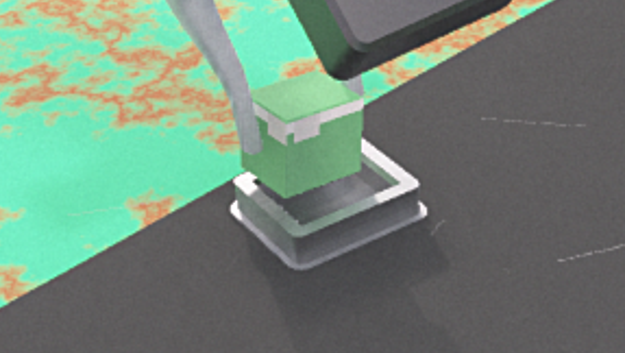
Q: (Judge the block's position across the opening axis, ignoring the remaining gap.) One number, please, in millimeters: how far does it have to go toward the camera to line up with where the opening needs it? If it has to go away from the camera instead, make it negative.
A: +4.2 mm

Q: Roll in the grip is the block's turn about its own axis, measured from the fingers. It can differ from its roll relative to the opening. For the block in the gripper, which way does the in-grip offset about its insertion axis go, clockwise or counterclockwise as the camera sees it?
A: counterclockwise

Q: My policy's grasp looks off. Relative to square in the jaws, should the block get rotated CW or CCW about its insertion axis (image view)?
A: CW

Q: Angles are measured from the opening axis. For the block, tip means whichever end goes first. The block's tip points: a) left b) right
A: a

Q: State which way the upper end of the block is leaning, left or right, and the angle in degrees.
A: Right, 6 degrees

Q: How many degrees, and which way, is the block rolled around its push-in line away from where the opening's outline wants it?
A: 5° counterclockwise.

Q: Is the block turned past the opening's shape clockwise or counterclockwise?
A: counterclockwise

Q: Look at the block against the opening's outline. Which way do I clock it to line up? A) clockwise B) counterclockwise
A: A

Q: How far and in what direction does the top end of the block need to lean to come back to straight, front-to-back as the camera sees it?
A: 3° toward the camera

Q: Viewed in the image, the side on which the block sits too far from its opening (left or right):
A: Left

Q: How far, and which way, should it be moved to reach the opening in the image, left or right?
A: 6.8 mm right
